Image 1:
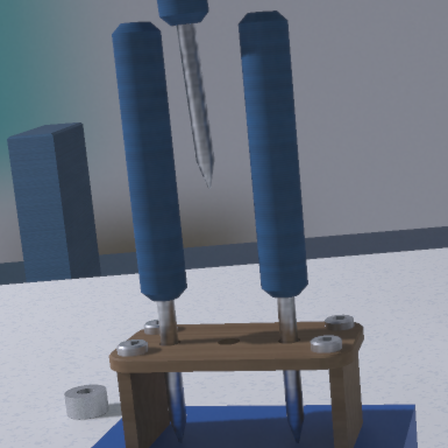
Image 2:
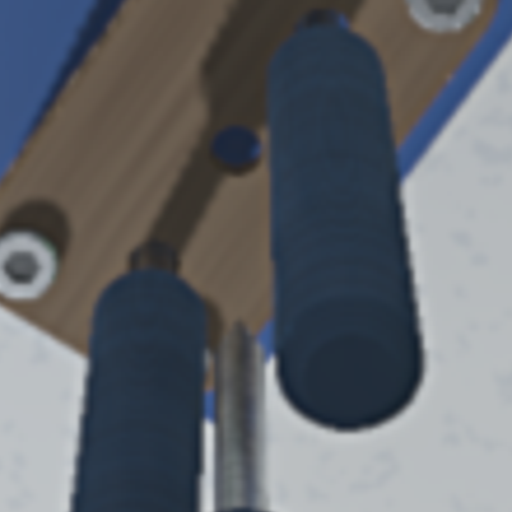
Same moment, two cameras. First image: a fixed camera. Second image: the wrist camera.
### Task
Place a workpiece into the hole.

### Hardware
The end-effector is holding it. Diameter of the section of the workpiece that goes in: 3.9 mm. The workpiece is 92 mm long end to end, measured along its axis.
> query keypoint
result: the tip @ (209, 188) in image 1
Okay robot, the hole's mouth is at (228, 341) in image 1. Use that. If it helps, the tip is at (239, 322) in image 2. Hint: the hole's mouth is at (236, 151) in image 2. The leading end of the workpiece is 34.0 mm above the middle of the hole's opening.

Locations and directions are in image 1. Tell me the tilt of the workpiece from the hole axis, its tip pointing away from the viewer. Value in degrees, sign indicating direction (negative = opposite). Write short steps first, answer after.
If it were straight, the workpiece would be seen about 83° from end-on
It's seen about 82° from end-on
Its back end leans 83 - 82 = 1° toward the viewer, so its tip points away from the viewer
=> 1
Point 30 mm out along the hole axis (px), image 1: (215, 205)
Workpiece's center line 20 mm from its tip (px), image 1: (195, 92)
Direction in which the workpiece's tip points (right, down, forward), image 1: [0.12, 0.96, 0.24]
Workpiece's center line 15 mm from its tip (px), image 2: (240, 417)
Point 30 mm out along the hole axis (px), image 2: (236, 288)
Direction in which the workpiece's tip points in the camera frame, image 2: [-0.01, -0.37, 0.93]
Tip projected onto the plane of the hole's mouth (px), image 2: (239, 162)
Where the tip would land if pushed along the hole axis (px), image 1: (224, 342)
